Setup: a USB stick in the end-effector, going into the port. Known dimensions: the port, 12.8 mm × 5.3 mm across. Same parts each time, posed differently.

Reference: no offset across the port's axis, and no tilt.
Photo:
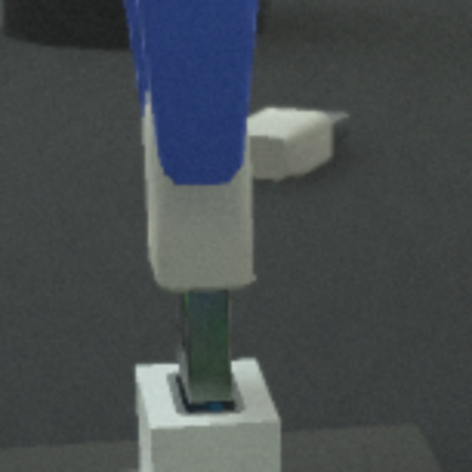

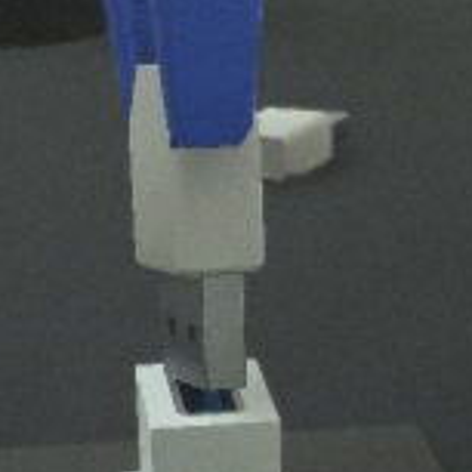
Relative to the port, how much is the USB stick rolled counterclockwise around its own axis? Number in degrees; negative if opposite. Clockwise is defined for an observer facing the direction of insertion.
17.5
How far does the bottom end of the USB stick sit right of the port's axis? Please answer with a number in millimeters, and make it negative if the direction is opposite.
0.0
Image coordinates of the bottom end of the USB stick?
(205, 382)
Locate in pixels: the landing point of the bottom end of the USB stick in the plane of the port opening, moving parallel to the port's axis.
(205, 392)
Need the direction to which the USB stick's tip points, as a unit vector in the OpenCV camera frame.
[0.02, 0.97, 0.25]

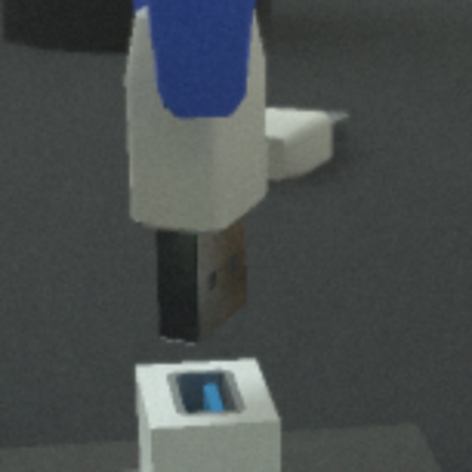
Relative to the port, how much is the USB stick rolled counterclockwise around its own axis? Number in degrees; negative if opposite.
-30.2
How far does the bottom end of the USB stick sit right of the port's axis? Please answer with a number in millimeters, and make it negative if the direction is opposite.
0.1
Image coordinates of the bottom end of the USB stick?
(204, 321)
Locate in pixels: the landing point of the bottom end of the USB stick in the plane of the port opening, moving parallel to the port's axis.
(206, 398)
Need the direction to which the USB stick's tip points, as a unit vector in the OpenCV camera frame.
[-0.02, 0.88, 0.48]

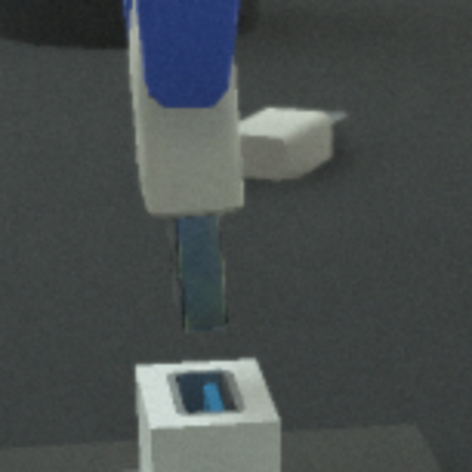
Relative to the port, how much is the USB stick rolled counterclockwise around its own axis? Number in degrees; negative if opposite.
0.0
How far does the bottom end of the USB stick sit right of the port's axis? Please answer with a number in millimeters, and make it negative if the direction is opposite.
-0.2
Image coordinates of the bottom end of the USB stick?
(200, 314)
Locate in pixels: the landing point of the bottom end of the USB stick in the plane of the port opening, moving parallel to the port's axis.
(203, 386)
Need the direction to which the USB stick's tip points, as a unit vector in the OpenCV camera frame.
[0.03, 0.92, 0.39]

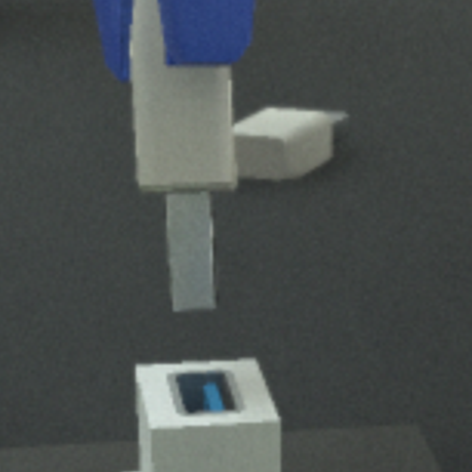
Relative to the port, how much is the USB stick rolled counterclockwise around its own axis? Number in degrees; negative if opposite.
-6.9
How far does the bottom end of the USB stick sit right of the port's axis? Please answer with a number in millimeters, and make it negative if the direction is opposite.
-0.7
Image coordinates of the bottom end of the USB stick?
(195, 308)
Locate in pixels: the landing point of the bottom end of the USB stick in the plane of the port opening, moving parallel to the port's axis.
(198, 383)
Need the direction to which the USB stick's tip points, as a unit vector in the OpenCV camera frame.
[0.04, 0.99, 0.15]

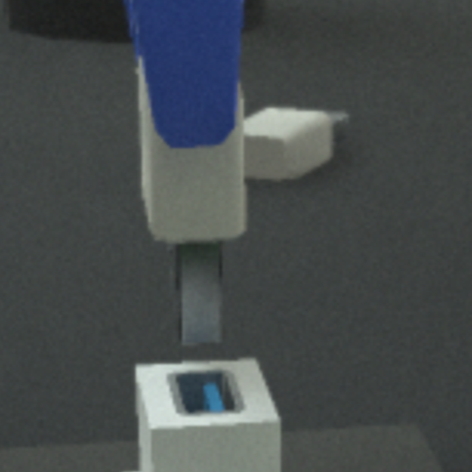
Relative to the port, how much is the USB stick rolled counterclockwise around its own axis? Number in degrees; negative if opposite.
0.0
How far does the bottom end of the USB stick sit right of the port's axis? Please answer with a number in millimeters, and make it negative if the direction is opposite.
-0.7
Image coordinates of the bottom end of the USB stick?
(196, 318)
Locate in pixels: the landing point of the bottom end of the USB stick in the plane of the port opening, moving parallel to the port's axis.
(198, 362)
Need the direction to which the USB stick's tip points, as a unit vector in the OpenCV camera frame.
[-0.04, 0.84, 0.54]
